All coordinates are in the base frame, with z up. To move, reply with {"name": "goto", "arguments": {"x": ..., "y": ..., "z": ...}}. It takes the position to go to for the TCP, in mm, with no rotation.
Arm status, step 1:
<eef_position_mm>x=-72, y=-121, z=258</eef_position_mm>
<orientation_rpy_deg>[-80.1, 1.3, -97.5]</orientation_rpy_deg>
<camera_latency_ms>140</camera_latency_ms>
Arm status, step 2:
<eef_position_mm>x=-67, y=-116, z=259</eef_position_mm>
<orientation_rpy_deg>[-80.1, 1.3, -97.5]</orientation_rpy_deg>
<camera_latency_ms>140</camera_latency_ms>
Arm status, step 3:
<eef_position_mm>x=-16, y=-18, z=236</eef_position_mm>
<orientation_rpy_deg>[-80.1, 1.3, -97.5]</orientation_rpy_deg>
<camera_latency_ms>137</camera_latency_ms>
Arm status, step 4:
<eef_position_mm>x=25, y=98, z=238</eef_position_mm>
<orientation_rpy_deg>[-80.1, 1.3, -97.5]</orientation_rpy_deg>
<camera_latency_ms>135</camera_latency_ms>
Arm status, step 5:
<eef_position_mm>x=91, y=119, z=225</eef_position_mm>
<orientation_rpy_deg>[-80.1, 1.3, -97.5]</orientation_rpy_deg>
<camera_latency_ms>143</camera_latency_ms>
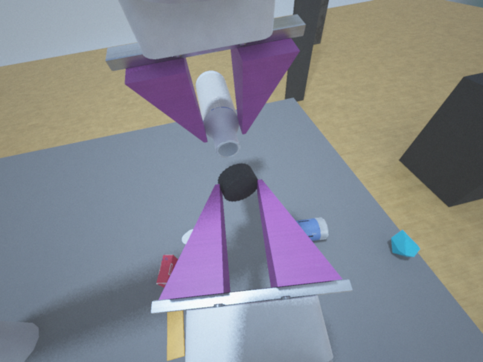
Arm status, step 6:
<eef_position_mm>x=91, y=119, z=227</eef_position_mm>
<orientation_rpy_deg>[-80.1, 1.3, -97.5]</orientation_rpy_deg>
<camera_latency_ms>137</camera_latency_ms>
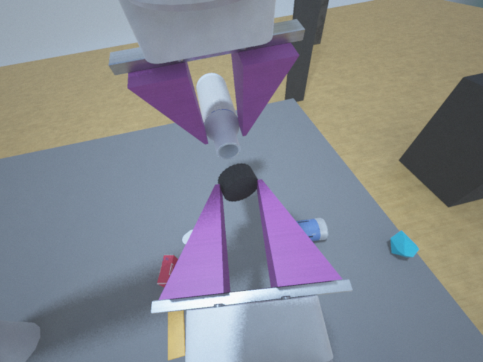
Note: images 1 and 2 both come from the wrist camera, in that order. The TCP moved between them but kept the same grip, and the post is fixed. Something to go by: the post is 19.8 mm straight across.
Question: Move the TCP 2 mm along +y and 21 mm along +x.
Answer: {"name": "goto", "arguments": {"x": 112, "y": 121, "z": 227}}
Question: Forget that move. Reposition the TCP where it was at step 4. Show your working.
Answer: Now at x=91, y=119, z=227
Move by x=-66, y=-21, z=11
x: 91 - 66 = 25
y: 119 - 21 = 98
z: 227 + 11 = 238
So: {"name": "goto", "arguments": {"x": 25, "y": 98, "z": 238}}
